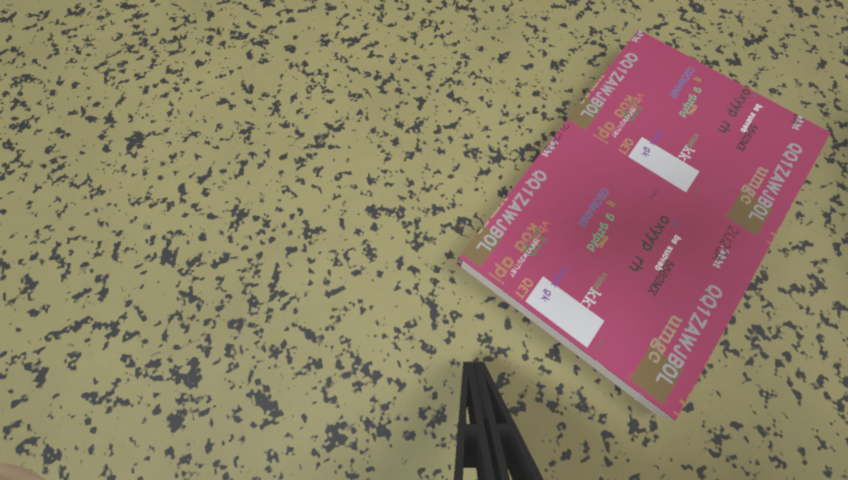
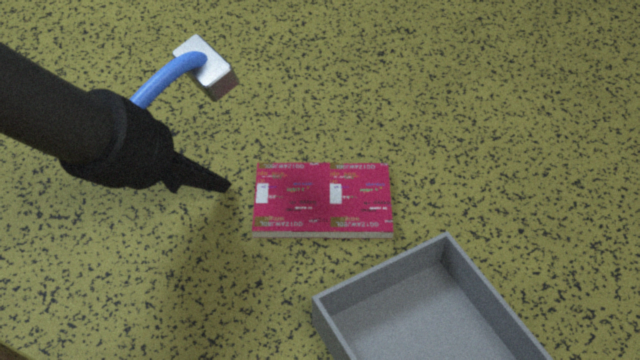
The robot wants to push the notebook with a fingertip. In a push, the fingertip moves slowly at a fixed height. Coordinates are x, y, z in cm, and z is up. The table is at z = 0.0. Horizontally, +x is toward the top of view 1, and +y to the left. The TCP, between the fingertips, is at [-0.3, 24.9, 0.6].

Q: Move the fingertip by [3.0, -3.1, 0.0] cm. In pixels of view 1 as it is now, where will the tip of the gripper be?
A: [556, 287]

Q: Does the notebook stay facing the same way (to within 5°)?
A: Yes.
